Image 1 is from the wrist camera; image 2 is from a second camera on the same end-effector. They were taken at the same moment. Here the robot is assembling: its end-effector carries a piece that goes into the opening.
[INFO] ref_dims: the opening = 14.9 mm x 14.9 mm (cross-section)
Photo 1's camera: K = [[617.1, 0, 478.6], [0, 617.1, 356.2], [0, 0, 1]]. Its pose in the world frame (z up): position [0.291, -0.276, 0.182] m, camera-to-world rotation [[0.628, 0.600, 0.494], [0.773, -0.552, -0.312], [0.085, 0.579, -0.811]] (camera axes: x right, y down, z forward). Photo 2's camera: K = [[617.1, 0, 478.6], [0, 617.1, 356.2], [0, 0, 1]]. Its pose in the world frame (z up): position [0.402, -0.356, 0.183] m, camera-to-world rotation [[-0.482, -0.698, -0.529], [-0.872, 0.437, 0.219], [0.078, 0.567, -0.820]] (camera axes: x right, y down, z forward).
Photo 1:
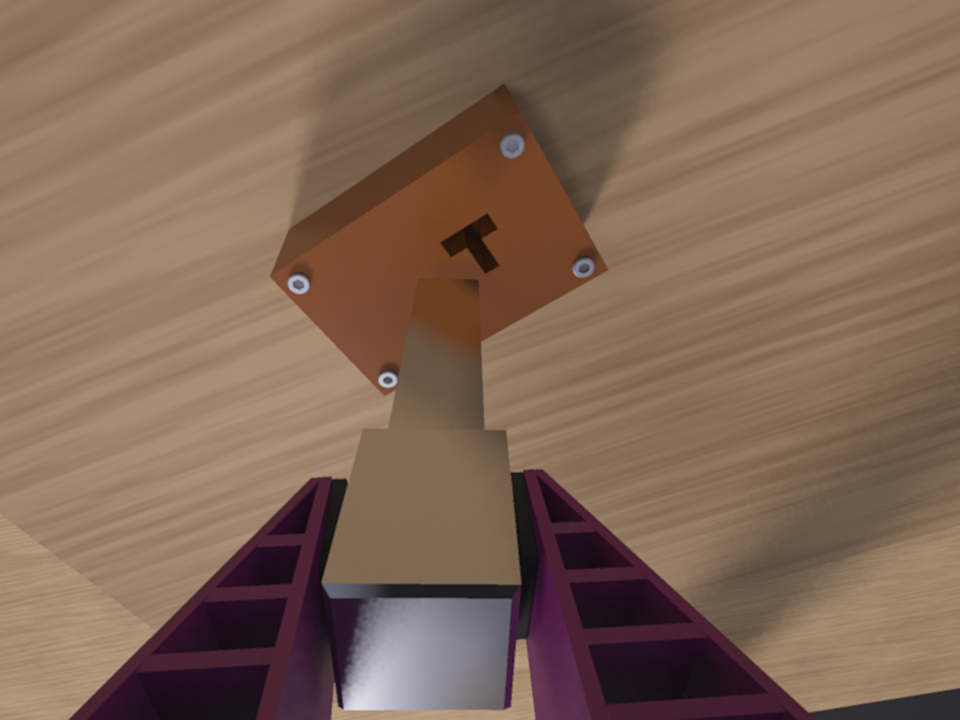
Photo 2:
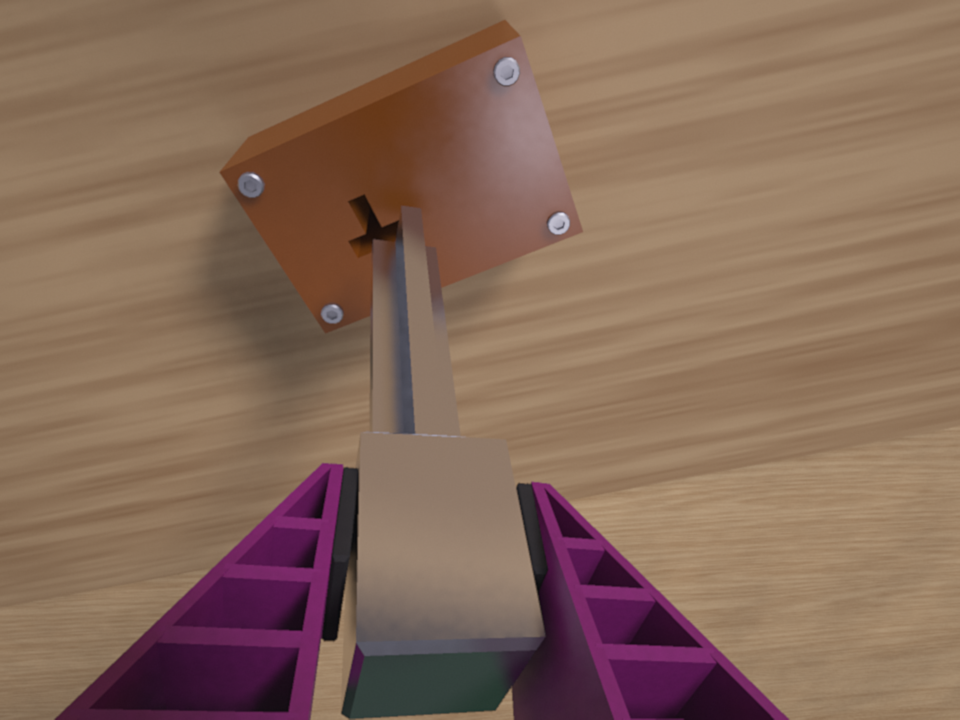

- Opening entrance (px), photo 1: x=478, y=249
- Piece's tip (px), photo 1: x=448, y=306
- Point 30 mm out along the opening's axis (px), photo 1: x=489, y=306
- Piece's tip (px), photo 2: x=406, y=235
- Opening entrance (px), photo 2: x=369, y=223
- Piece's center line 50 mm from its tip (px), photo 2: x=417, y=391
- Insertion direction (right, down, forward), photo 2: [-0.08, -0.57, 0.82]
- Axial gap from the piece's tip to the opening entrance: 18.7 mm
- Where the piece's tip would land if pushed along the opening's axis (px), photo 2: x=407, y=205
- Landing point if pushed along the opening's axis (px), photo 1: x=445, y=271
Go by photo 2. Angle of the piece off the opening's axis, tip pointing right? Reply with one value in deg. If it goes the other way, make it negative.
-4
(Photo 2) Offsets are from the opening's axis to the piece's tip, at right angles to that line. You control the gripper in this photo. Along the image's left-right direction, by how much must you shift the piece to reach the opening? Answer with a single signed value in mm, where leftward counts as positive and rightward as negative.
+9.0 mm
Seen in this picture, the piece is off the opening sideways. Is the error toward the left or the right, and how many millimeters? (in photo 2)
Toward the right, 9.0 mm
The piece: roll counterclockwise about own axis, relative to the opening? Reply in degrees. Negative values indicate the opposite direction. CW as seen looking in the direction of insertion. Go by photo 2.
-34
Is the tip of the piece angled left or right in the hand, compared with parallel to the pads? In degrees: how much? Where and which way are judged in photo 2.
Left, 4°
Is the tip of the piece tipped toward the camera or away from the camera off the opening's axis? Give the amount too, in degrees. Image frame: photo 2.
Toward, 8°
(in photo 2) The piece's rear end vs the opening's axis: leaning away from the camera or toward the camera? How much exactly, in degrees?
Away, 8°
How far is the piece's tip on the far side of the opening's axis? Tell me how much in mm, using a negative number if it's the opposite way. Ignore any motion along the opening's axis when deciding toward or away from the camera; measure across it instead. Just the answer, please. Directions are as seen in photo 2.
-6.3
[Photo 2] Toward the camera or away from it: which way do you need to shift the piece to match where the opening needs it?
Away
